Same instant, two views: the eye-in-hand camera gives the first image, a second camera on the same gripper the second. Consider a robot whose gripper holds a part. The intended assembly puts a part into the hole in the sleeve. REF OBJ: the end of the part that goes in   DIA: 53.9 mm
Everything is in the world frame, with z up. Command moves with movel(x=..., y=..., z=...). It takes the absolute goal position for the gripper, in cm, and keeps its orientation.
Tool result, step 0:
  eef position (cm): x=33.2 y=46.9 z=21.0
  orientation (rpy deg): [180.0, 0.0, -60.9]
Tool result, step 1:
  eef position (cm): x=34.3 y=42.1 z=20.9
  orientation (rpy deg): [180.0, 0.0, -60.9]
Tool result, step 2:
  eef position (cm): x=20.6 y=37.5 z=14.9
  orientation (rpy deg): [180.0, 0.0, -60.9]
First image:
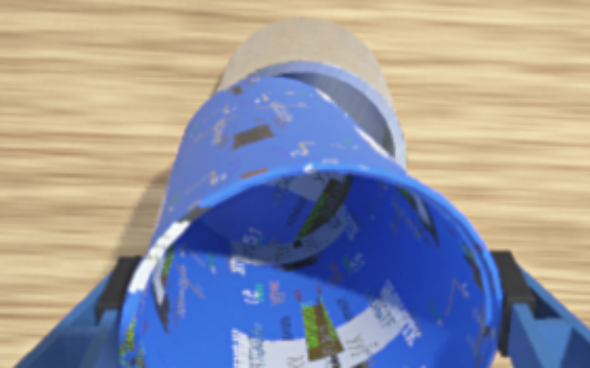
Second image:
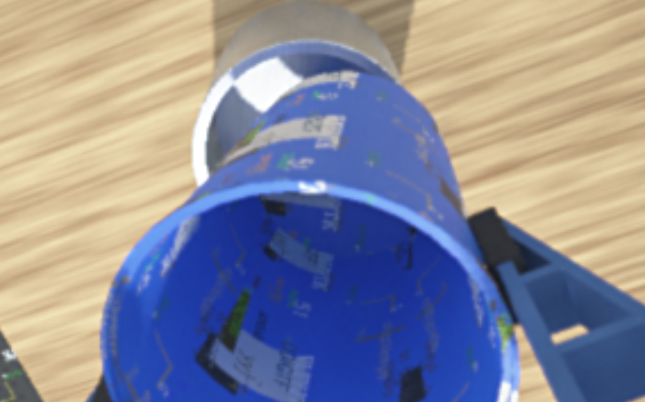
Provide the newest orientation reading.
[180.0, 0.0, -60.9]

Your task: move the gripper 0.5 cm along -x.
movel(x=20.1, y=37.5, z=14.9)
